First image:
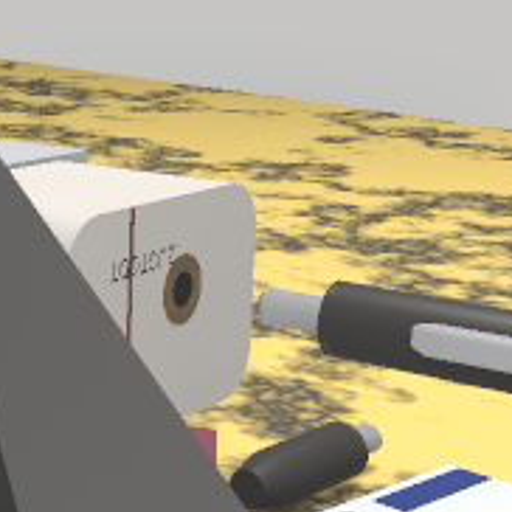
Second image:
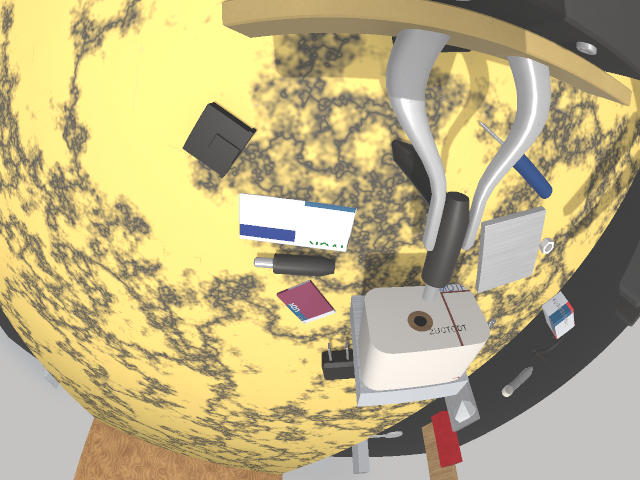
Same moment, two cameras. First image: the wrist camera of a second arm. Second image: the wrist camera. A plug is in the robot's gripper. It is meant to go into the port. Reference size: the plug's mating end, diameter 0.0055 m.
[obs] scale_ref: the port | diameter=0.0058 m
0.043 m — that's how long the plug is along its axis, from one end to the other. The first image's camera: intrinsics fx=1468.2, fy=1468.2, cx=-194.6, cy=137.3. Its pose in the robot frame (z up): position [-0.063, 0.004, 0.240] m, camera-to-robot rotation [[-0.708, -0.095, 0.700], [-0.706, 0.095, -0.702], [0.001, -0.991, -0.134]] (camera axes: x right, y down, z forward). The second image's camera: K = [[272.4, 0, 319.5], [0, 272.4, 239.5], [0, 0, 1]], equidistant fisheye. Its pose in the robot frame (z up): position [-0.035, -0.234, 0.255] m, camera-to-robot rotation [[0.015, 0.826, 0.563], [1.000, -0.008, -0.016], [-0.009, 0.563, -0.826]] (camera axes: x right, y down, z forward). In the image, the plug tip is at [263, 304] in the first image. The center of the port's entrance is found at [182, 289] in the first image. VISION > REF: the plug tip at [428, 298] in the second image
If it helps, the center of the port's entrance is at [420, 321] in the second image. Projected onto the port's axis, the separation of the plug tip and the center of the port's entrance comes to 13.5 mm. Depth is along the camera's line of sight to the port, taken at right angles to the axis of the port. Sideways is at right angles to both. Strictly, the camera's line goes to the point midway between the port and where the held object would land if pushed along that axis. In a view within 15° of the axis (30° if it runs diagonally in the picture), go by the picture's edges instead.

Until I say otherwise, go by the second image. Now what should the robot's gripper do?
It's lined up and straight, so push it straight in.
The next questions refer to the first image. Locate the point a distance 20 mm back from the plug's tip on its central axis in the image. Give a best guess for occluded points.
[397, 329]
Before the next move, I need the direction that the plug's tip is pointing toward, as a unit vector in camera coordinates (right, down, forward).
[-0.71, -0.10, 0.70]
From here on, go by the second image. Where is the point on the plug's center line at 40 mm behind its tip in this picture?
[456, 204]
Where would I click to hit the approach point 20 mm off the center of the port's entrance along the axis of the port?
[432, 286]
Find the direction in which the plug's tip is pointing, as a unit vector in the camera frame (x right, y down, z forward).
[0.02, 0.83, 0.56]
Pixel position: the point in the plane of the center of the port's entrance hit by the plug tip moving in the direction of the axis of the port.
[420, 321]
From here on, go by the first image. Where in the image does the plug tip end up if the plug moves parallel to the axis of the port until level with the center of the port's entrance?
[182, 289]
